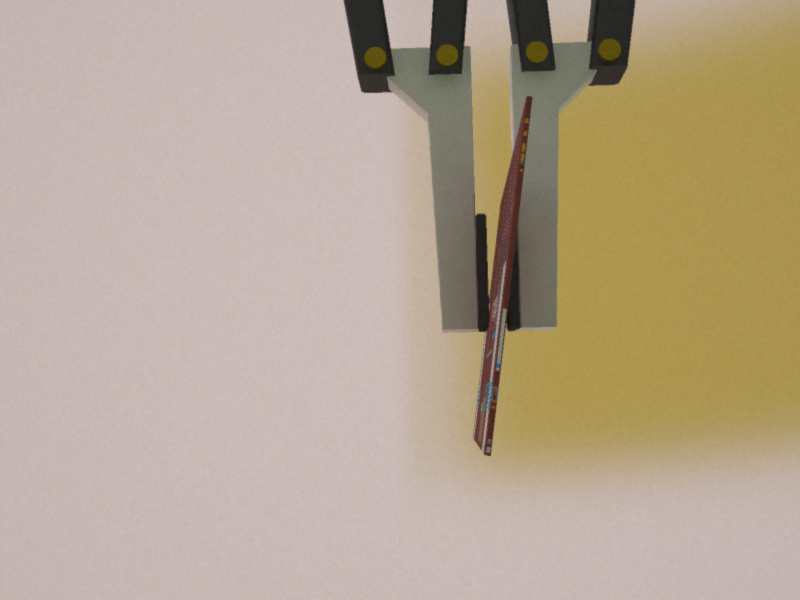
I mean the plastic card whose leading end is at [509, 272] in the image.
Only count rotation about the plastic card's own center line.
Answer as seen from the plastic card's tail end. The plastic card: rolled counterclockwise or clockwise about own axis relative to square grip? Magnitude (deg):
counterclockwise, 8.4°

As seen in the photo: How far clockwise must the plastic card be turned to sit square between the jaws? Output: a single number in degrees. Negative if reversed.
-8.4

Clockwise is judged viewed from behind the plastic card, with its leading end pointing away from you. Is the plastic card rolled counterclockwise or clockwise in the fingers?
counterclockwise
